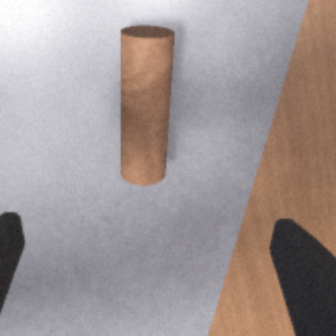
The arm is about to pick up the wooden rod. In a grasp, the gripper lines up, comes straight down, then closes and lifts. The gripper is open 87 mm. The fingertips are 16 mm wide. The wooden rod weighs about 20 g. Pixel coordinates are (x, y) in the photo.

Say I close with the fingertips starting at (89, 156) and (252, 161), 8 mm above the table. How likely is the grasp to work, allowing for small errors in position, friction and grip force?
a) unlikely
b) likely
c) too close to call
b
